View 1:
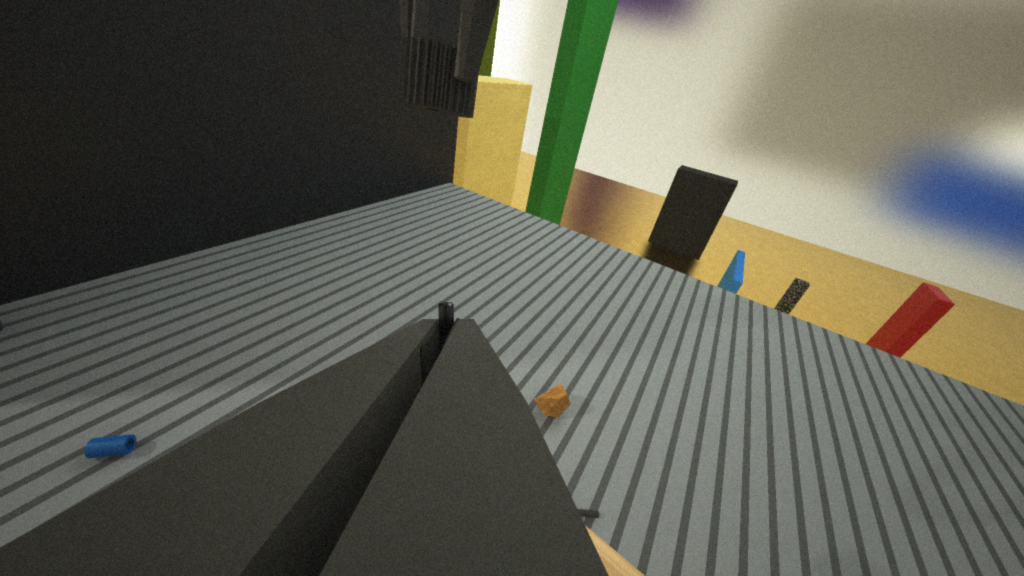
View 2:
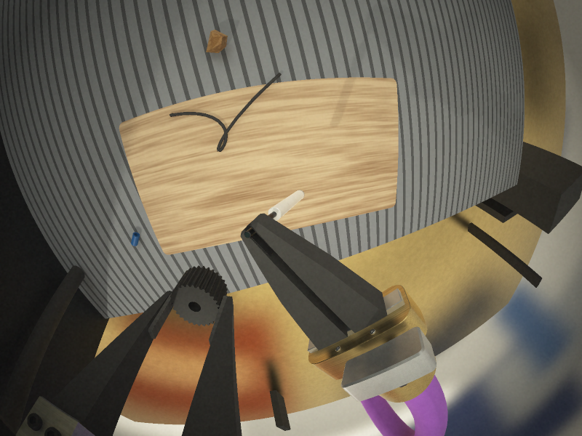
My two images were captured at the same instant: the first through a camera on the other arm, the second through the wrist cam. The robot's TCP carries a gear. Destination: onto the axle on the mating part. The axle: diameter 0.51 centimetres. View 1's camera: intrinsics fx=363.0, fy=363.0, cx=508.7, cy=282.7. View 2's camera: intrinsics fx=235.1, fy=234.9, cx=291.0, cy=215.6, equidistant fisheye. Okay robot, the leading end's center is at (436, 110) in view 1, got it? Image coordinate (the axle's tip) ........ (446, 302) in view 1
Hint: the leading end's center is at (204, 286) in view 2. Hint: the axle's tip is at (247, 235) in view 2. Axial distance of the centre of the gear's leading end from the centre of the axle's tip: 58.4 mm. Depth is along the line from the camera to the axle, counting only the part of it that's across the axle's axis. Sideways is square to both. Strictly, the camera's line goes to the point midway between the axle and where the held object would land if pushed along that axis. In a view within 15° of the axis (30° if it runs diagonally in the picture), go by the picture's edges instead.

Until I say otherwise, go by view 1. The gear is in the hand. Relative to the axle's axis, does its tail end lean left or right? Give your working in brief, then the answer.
Leading end at (436, 110)
10 mm back along its center line: (439, 72)
If it were straight, that would be at (435, 74)
The difference has a component of 4.6 px right
At about 3.54 px/mm, that's 4.6 / 3.54 = 1.3 mm
Its tail end leans asin(1.3 / 10) = 7° that way, so its leading end points left
=> Right
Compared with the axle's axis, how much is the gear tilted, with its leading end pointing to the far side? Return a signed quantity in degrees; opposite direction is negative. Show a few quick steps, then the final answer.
If it were straight, the gear would be seen about 109° from end-on
It's seen about 94° from end-on
Its tail end leans 109 - 94 = 15° to the near side, so its leading end points to the far side
=> 15
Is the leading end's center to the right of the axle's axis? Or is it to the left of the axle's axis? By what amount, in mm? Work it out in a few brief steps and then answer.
Leading end at (436, 110), axle at (446, 302)
Gap along the axis ≈ 58.4 mm
Pushed straight on, it lands at (441, 306)
Its miss has a component of 5.0 px left
Scale that way ≈ 3.17 px/mm
Offset = 5.0 / 3.17 = 1.6 mm
=> 1.6 mm left
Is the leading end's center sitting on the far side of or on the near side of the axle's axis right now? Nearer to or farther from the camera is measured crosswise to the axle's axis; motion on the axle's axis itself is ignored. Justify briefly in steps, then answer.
View 1: leading end at (436, 110), axle at (446, 302)
View 2: leading end at (204, 286), axle at (247, 235)
Let g be the gap along the axis, d the offset away from view 1's camera, and s the offset to the right in view 1
s ≈ -1.6 mm
In view 1 it looks 56.7 mm out along the axis: 0.99 g + 0.16 d = 56.7
In view 2 it looks 6.4 mm across the axis (down is positive): -0.97 d - 0.24 s = 6.4
Solving: g = 58.3 mm, d = -6.2 mm
=> Near side
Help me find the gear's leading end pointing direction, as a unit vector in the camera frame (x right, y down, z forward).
[-0.17, 0.93, 0.33]
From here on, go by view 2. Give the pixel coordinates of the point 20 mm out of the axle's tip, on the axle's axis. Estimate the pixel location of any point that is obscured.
(233, 245)
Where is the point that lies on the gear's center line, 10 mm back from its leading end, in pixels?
(198, 299)
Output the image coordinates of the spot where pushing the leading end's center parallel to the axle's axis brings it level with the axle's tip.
(253, 242)
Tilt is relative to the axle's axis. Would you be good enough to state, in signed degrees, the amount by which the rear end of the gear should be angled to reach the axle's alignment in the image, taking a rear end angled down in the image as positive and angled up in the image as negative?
-13°
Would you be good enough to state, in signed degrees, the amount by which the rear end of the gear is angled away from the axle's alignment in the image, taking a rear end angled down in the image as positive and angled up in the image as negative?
+13°
